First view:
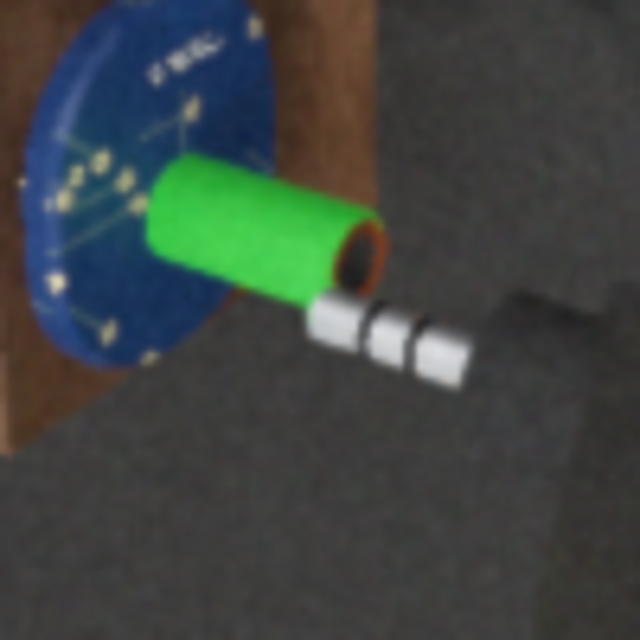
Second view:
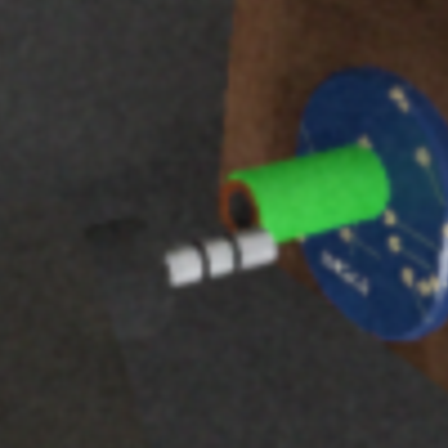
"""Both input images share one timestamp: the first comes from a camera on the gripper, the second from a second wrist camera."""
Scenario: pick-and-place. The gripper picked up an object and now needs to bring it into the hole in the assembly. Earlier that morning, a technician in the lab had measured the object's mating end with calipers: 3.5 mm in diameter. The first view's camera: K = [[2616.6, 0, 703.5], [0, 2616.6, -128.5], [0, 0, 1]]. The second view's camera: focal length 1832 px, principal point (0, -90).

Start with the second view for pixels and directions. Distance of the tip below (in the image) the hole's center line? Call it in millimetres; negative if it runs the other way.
3.5

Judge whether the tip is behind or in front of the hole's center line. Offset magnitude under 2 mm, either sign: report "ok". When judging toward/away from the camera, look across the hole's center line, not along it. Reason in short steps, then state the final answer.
The second view: tip at (268, 243), hole at (240, 210)
The first view: tip at (318, 309), hole at (357, 264)
Let g be the gap along the axis, d the offset away from the second view's camera, and s the offset downward in the second view
s ≈ 3.5 mm
In the second view it looks -1.7 mm out along the axis: 0.83 g + 0.55 d - 0.01 s = -1.7
In the first view it looks 3.5 mm across the axis (down is positive): -0.94 d - 0.35 s = 3.5
Solving: g = 1.3 mm, d = -5.0 mm
So: In front

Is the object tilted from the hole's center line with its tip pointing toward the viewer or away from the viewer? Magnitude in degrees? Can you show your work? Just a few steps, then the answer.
Tip at (268, 243)
10 mm back along its center line: (178, 265)
If it were straight, that would be at (178, 266)
The difference has a component of 0.2 px away from the viewer
At about 5.79 px/mm, that's 0.2 / 5.79 = 0.0 mm
Its rear end leans asin(0.0 / 10) = 0° that way
So: 0 deg
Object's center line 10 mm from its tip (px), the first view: (448, 354)
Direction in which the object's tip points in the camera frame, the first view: [-0.88, -0.21, 0.43]
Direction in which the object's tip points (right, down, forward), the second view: [0.88, -0.12, 0.47]
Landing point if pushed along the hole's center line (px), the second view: (280, 240)
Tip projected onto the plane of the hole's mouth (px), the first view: (301, 303)

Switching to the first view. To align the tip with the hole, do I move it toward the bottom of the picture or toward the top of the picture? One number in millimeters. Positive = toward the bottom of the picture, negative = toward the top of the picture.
-3.6

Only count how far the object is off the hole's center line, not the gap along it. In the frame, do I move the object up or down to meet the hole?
up
